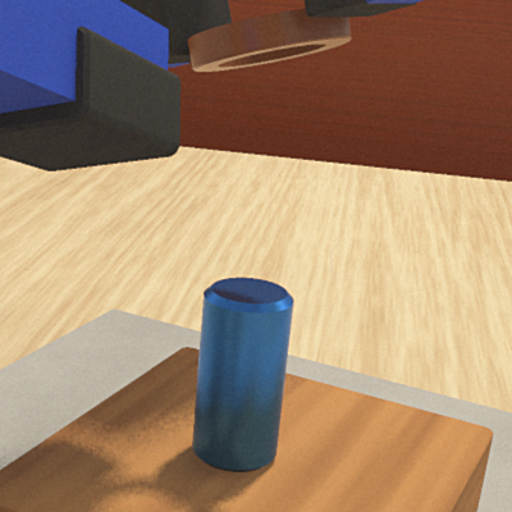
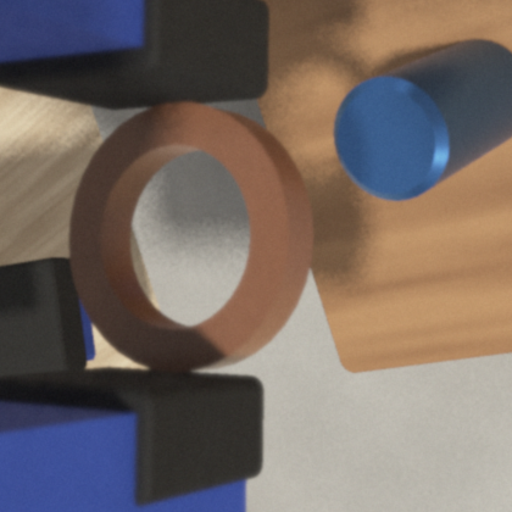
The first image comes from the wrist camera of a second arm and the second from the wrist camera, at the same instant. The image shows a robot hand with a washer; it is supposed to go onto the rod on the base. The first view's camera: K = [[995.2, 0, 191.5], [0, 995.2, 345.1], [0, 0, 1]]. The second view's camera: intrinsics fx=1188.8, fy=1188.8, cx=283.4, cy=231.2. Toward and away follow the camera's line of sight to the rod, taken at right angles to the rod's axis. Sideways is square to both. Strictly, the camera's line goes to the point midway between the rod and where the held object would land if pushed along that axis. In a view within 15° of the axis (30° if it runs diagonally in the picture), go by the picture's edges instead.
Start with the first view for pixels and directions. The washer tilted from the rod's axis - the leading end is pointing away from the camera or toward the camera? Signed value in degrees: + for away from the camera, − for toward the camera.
-11
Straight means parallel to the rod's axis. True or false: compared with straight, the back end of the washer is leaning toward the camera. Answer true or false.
false
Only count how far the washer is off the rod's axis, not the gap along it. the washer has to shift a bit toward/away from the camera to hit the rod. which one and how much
away, 1.1 mm
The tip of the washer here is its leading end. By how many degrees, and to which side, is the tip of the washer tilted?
15° to the right
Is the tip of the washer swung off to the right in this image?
Yes.
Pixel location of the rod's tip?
(249, 290)
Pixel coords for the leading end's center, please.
(271, 55)
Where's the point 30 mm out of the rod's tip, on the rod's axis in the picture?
(264, 136)
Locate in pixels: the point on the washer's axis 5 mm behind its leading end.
(267, 26)
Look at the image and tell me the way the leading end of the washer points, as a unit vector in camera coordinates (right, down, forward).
[0.18, 0.97, 0.18]
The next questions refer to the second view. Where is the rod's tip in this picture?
(385, 141)
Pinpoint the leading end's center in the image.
(201, 238)
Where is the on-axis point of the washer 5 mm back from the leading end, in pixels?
(173, 236)
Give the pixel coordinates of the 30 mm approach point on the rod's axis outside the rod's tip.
(275, 198)
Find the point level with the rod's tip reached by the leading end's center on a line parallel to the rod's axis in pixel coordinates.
(379, 146)
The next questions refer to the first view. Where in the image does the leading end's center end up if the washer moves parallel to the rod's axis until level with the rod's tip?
(249, 292)
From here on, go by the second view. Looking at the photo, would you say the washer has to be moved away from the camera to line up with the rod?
No
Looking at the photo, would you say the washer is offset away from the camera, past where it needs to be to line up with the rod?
Yes
